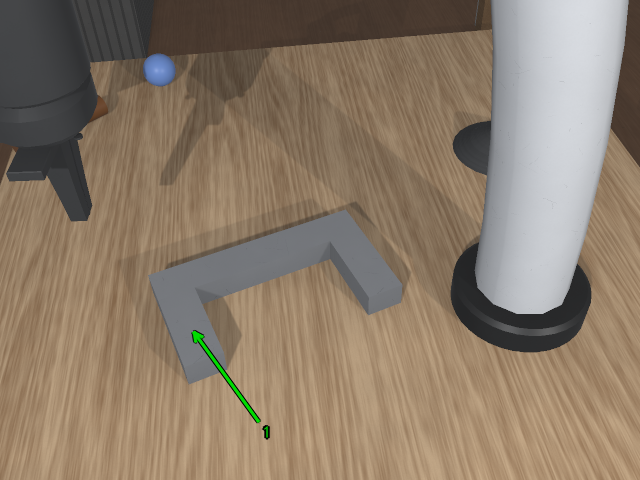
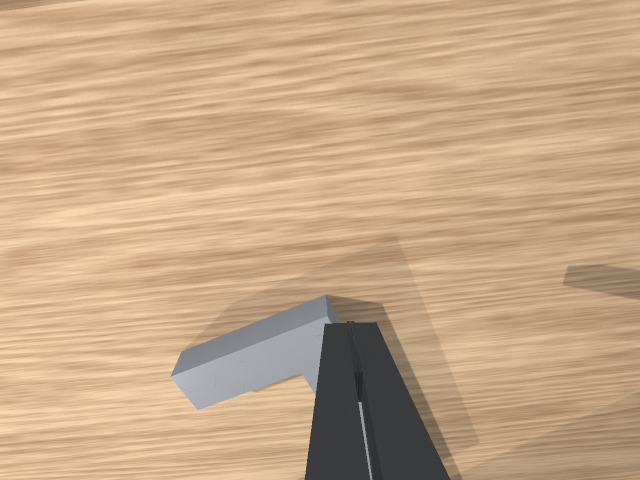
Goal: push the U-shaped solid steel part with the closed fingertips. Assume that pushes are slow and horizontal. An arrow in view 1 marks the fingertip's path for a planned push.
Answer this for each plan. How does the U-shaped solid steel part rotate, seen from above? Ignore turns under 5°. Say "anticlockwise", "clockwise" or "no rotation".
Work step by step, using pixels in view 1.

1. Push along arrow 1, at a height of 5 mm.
Center of mass: [268, 278]
Path: [258, 421] to [194, 332]
Looking along the push, its line passes 63 mm left of the center of mass.
Pushing on the left turns it clockwise.
Answer: clockwise
